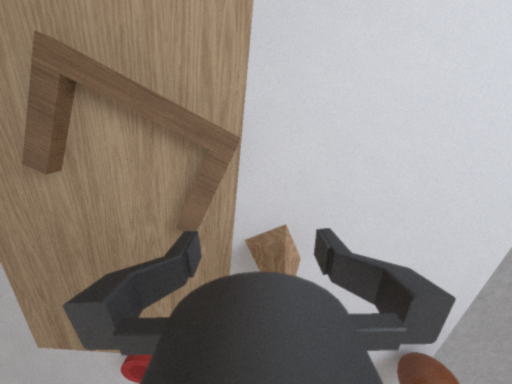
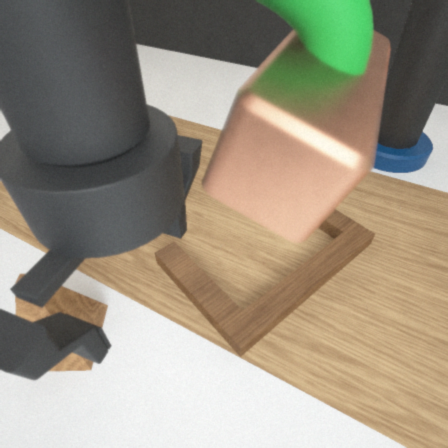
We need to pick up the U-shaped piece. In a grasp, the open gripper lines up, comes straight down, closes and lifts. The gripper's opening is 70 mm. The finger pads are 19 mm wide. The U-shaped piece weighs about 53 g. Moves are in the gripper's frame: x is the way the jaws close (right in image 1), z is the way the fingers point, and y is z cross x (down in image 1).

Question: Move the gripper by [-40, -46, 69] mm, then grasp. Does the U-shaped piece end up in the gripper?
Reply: Yes.

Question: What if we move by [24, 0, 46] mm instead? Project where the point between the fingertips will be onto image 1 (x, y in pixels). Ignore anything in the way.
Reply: [284, 209]

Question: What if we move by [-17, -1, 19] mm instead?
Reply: [232, 225]
